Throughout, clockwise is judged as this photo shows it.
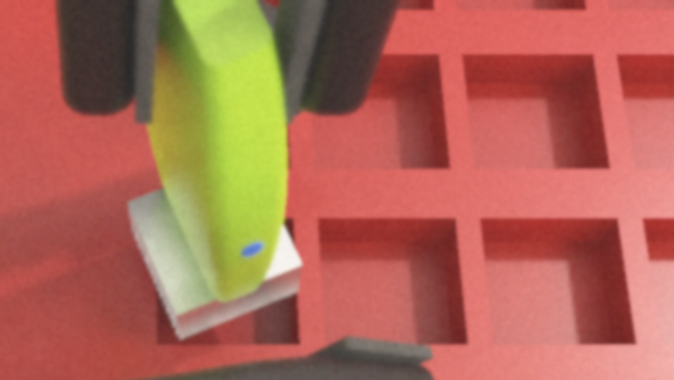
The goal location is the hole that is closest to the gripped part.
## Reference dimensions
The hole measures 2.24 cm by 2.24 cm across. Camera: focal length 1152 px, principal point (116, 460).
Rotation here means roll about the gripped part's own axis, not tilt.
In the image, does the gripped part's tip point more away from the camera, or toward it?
away

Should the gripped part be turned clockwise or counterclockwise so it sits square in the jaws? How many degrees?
21° clockwise
